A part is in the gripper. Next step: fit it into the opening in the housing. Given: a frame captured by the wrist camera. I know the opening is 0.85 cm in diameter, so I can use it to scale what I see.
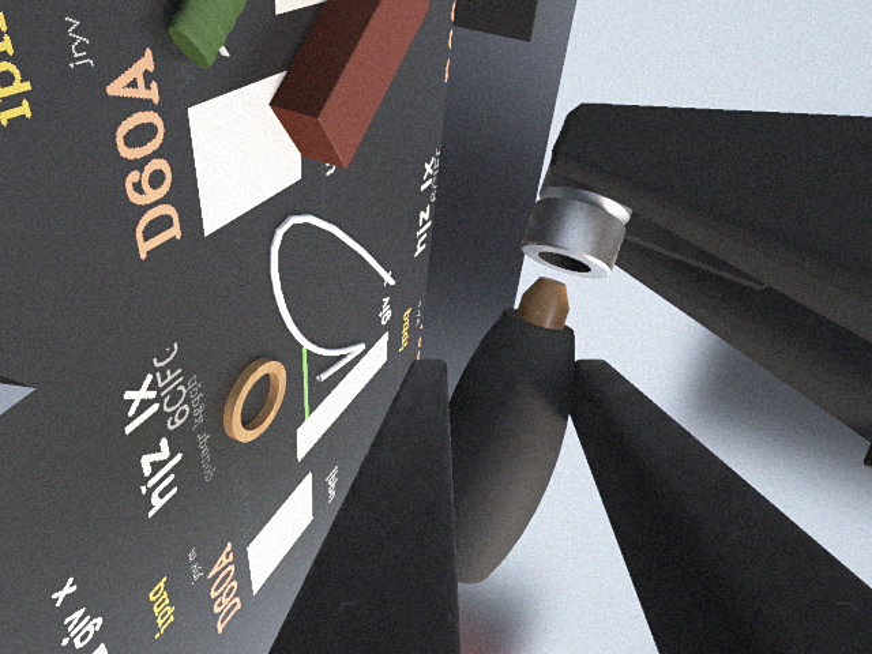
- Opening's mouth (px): x=564, y=262
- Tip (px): x=553, y=280
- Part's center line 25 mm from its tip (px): x=502, y=429
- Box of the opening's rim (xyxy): [538, 251, 591, 272]
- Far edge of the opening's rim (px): x=562, y=268
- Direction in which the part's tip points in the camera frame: [0.28, -0.93, -0.24]
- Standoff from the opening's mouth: 3.9 mm
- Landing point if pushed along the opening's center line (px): x=561, y=256
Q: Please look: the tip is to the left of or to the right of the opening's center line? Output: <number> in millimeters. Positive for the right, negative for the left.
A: -0.7
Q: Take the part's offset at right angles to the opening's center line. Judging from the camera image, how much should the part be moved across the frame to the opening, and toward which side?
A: 0.7 mm toward the right
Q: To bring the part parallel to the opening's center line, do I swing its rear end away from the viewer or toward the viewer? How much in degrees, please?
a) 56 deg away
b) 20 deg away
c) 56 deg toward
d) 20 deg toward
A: d
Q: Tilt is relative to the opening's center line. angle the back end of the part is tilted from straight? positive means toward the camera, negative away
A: -20°
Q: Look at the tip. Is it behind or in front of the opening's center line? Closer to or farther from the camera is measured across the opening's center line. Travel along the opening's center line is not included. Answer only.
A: In front
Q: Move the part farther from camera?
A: Yes
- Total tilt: 20 deg
